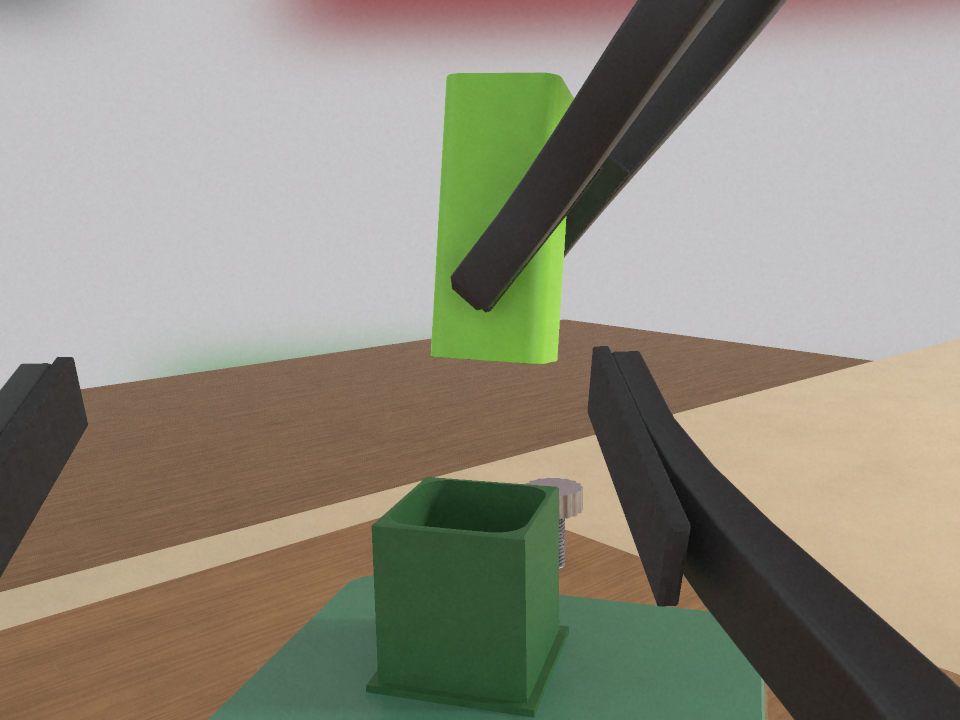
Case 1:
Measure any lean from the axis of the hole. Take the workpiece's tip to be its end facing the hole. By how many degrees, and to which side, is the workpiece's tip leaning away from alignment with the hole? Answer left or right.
4 degrees, left
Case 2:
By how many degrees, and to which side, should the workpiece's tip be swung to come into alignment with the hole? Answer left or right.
4 degrees, right
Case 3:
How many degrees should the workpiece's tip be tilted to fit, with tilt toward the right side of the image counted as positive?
4°
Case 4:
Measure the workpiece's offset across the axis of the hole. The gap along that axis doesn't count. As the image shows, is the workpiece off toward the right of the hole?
Yes
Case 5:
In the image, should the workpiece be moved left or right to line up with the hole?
Left
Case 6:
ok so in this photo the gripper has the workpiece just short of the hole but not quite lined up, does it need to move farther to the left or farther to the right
farther to the left
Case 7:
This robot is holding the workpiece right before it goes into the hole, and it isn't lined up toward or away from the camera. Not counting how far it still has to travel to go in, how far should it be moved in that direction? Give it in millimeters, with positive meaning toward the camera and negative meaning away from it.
+5 mm
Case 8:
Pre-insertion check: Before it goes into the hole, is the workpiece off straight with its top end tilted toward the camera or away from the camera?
Its top end is tilted 8° away from the camera.
